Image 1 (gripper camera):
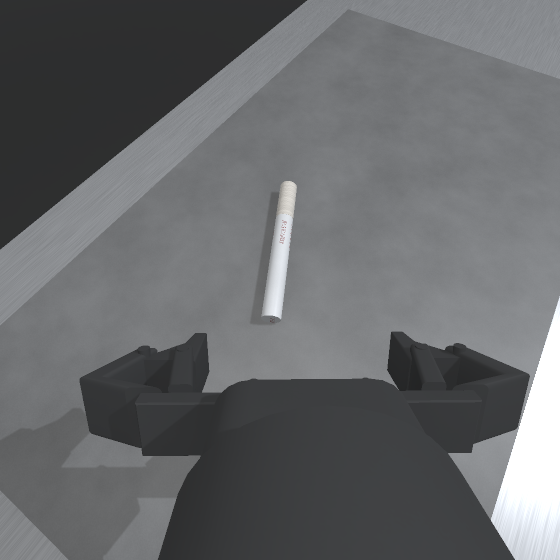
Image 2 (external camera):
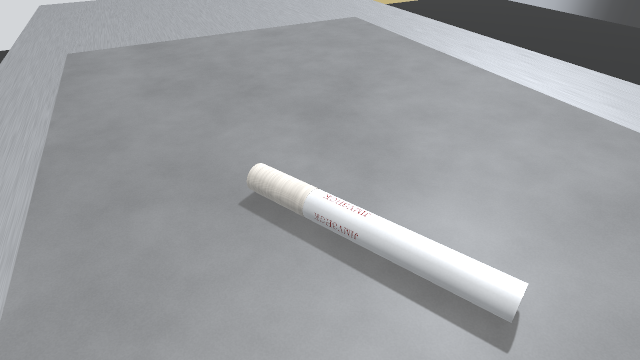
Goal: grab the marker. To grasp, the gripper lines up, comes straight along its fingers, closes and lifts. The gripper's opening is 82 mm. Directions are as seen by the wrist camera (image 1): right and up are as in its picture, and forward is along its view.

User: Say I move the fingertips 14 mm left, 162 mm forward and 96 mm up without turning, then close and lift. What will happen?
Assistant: It's held firmly, and lifts cleanly.

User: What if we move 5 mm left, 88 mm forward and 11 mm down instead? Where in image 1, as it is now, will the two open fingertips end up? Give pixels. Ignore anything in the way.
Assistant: (227, 342) and (343, 341)

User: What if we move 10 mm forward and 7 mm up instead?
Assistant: (212, 334) and (382, 332)

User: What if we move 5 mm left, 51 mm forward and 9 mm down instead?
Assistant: (217, 349) and (353, 348)

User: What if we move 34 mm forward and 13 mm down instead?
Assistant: (220, 363) and (369, 362)
